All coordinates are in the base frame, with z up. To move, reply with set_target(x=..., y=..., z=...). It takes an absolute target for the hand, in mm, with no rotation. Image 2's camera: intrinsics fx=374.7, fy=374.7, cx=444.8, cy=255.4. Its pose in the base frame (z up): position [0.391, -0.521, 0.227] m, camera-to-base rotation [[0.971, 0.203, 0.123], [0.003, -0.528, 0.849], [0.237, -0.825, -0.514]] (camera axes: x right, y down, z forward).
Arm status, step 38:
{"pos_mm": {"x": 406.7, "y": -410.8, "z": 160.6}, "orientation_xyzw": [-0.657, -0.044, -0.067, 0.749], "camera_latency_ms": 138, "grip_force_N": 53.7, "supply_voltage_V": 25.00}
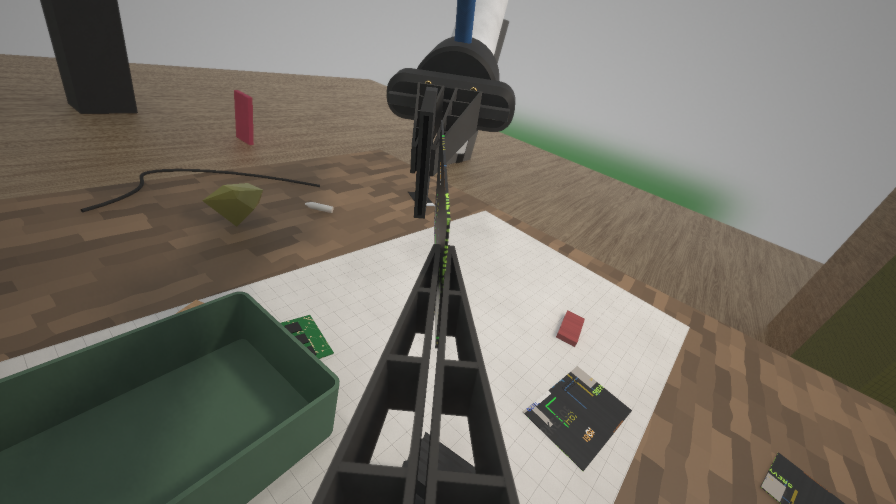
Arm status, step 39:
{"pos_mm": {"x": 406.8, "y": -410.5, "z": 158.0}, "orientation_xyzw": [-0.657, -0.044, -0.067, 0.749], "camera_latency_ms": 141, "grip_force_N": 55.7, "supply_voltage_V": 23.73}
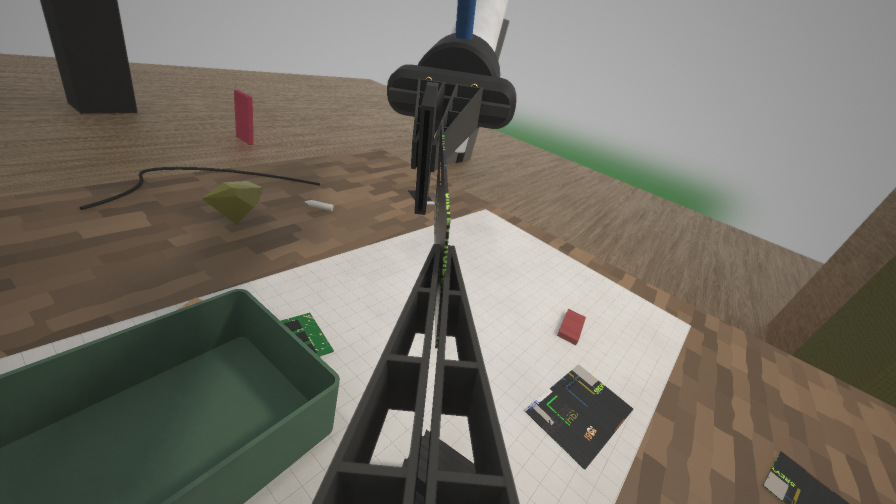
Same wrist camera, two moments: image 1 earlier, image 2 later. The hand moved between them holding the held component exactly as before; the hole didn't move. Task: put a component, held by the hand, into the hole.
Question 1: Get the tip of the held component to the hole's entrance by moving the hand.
set_target(x=398.9, y=-401.9, z=158.0)
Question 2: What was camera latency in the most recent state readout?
141 ms
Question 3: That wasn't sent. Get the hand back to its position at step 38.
set_target(x=406.7, y=-410.8, z=160.6)
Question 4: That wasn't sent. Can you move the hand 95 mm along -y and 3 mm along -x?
set_target(x=403.8, y=-505.5, z=158.0)
